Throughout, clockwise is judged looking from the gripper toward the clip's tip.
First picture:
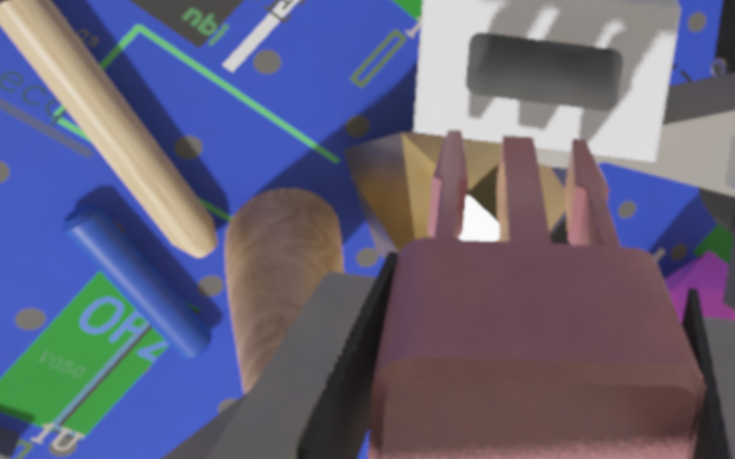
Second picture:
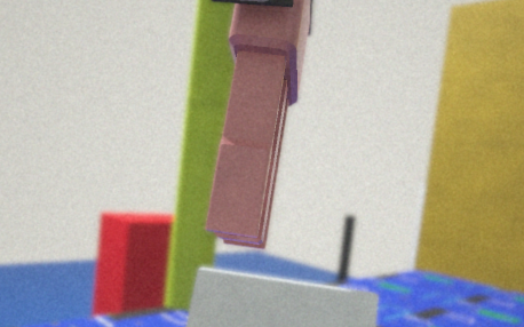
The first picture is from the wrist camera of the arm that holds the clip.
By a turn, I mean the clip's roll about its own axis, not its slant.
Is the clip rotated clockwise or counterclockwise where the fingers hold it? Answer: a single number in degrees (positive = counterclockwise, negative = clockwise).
0
